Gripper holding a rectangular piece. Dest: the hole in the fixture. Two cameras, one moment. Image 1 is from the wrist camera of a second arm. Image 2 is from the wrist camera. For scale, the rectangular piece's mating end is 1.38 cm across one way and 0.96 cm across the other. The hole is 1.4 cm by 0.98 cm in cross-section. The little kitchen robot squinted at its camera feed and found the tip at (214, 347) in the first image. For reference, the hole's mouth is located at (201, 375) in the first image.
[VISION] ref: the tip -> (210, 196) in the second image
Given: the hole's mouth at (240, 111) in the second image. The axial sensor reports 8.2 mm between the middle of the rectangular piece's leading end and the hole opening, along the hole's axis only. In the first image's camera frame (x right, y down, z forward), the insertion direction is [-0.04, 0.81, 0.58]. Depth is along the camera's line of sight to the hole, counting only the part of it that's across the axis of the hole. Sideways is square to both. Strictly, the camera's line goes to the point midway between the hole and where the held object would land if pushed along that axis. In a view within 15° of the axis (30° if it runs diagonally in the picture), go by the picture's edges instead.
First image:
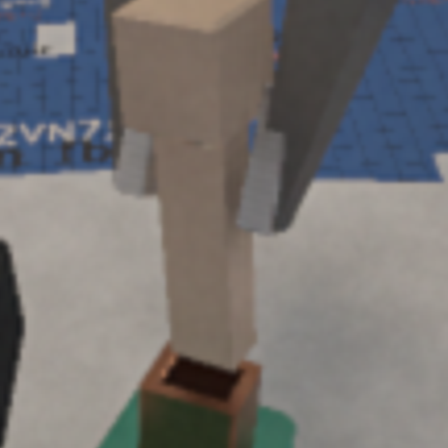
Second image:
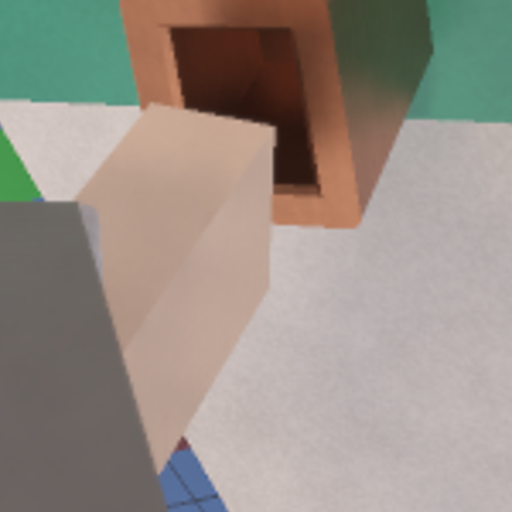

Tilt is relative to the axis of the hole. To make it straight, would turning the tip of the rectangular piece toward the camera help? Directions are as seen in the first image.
No
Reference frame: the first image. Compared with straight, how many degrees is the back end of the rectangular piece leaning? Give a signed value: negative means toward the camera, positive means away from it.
+2°
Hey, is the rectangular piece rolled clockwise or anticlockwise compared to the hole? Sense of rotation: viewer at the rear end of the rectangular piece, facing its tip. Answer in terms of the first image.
Clockwise
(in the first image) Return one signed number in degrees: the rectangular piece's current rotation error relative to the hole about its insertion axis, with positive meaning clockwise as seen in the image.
9
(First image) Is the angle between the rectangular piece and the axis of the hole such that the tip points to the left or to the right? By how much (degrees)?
6° right
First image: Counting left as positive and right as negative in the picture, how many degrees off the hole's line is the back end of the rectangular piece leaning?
6°
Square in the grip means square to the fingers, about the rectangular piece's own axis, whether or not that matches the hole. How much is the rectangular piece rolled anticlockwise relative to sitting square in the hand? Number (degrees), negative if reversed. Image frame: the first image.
2
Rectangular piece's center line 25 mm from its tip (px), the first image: (207, 239)
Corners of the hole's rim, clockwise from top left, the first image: (178, 352), (242, 370), (225, 400), (159, 380)
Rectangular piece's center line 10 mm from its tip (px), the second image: (163, 263)
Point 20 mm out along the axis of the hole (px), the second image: (155, 265)
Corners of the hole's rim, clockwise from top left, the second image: (166, 31), (288, 34), (314, 190), (195, 183)
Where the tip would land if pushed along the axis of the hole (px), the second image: (242, 136)
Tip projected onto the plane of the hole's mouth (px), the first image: (211, 379)
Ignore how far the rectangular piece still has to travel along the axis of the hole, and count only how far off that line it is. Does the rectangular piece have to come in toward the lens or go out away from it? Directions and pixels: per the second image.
in
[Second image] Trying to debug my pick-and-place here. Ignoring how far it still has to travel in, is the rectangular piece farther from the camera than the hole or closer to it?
Farther
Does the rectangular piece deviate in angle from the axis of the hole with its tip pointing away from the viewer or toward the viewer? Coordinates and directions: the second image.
Away
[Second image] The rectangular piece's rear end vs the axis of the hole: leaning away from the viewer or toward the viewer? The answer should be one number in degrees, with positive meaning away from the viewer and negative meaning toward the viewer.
-5
